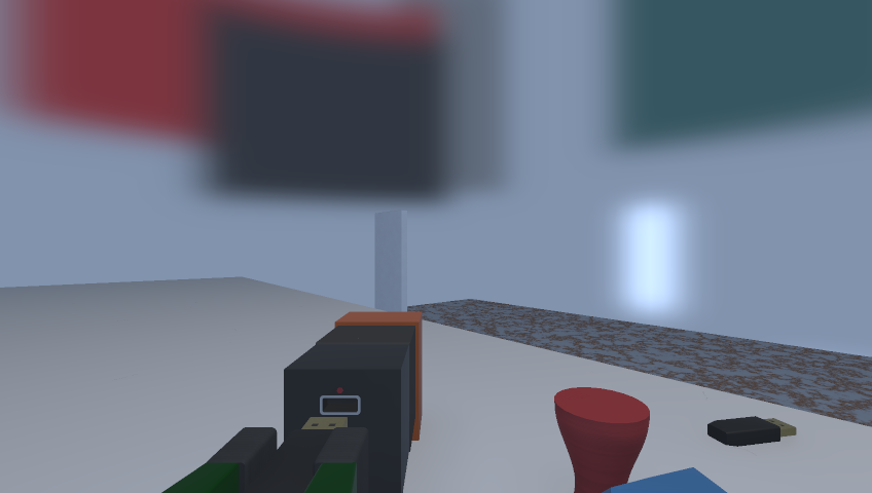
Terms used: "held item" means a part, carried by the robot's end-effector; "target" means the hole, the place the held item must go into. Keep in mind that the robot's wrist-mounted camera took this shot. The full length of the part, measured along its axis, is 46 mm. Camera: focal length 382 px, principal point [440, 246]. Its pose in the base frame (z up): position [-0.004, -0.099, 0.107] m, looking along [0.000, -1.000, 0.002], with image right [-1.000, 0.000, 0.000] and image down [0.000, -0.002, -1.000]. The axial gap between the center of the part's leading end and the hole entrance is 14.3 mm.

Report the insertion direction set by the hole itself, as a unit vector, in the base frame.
[0.00, -1.00, 0.00]
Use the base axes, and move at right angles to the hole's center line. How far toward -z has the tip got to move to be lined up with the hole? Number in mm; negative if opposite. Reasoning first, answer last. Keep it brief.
Move to the right ≈ -0.2 mm, along [-1.00, 0.00, 0.00]
Move toward the bottom of the picture ≈ 0.0 mm, along [0.00, 0.00, -1.00]
z: -0.2 × 0.0 + 0.0 × -1.0 = 0.0 mm
Answer: 0.0
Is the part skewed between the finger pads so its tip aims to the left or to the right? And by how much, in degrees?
0 degrees
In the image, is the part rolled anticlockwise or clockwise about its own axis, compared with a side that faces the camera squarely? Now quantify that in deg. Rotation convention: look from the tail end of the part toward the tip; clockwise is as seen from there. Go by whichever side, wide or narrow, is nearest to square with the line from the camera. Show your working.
Across its tip, its midline runs from [310, 423] to [347, 423]
Square to the camera, that would run from [312, 413] to [344, 433]
So it's rolled about 32° anticlockwise
Answer: 32 degrees anticlockwise
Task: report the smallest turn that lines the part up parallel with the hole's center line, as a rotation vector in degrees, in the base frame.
[0, 0, 0]
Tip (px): [328, 423]
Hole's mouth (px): [340, 405]
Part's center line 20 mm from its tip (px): [307, 458]
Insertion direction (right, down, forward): [0.00, 0.00, 1.00]
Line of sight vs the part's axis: 29 degrees
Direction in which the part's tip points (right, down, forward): [0.00, 0.00, 1.00]
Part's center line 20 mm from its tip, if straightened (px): [307, 458]
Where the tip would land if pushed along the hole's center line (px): [340, 405]
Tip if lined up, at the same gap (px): [328, 423]
